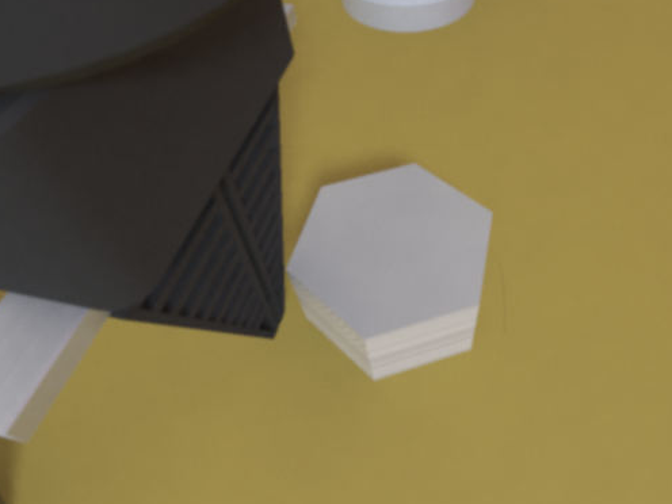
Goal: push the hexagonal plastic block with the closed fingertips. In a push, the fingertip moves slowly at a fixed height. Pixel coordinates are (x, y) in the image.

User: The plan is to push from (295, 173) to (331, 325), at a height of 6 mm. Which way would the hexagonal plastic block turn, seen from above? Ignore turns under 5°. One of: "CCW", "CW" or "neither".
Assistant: CCW

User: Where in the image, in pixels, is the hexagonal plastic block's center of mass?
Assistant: (395, 267)

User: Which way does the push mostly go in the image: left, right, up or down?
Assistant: down
